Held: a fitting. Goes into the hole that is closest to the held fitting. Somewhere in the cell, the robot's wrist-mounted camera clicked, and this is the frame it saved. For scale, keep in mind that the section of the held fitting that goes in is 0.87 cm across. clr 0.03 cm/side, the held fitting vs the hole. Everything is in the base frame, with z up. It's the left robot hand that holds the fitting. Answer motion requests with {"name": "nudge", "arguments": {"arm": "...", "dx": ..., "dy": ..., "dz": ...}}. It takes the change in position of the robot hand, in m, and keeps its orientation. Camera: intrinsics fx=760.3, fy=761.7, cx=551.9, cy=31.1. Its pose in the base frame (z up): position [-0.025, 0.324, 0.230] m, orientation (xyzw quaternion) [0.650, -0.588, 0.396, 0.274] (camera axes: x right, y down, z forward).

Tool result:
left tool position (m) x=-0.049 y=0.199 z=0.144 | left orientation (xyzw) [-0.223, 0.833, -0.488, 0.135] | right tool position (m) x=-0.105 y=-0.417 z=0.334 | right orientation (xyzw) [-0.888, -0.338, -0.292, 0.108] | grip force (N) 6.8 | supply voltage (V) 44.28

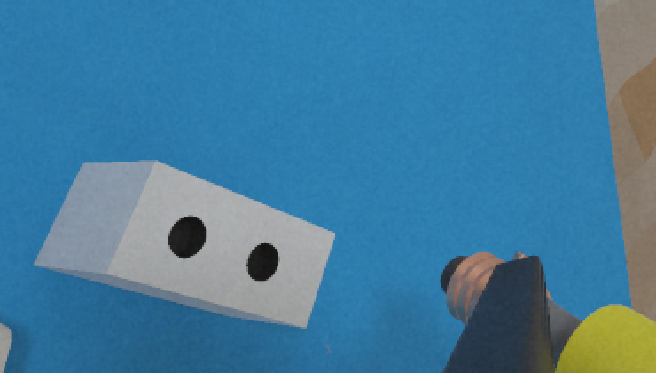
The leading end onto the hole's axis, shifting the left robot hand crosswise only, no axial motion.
{"name": "nudge", "arguments": {"arm": "left", "dx": 0.000, "dy": 0.003, "dz": 0.000}}
